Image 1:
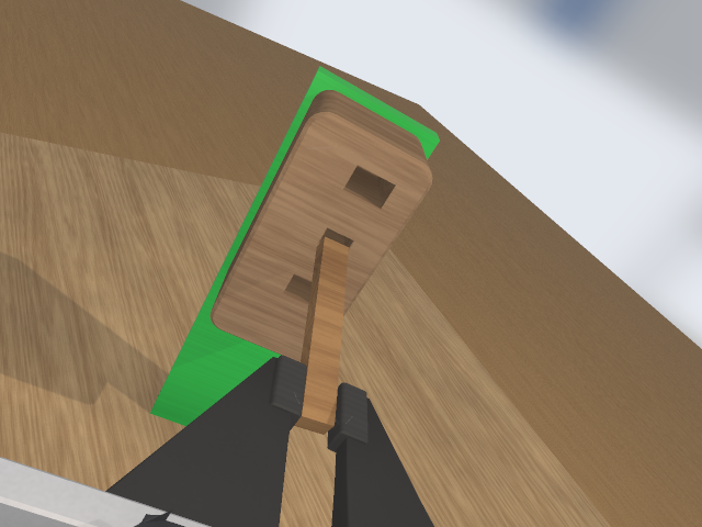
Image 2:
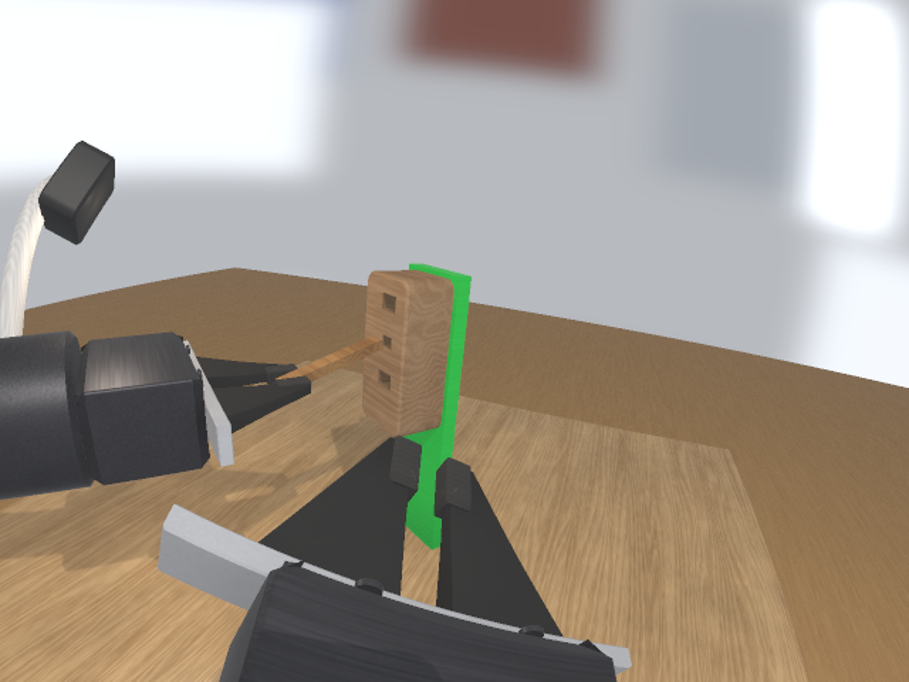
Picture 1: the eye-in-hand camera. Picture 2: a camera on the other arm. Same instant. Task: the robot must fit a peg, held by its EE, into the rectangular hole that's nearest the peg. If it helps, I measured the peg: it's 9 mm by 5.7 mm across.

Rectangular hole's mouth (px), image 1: x=335, y=242
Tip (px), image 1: x=332, y=247
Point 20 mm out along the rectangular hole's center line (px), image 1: x=333, y=273
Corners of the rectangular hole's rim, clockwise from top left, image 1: x=327, y=228, x=353, y=241, x=344, y=256, x=318, y=243
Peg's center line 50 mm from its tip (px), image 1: x=318, y=379
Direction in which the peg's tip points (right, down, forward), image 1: [0.05, -0.72, 0.69]
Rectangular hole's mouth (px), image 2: x=386, y=342
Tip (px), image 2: x=378, y=342
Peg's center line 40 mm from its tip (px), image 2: x=318, y=369
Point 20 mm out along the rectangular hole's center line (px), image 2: x=355, y=346
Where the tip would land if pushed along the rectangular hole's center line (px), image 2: x=385, y=341
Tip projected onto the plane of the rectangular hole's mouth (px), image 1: x=333, y=240
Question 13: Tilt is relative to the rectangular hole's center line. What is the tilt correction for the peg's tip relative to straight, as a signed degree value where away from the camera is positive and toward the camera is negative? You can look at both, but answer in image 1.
+15°
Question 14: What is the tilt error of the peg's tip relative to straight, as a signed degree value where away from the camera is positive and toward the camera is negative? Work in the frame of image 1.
-15°
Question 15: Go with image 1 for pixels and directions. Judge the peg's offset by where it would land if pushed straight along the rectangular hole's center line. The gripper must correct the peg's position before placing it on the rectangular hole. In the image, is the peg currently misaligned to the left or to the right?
To the left
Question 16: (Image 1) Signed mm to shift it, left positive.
-1.0 mm
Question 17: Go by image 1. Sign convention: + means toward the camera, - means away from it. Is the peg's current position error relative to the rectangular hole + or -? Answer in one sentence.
The error is +.
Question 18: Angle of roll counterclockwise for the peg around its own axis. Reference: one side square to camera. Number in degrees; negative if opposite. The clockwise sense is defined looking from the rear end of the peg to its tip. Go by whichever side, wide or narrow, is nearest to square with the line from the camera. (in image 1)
-24
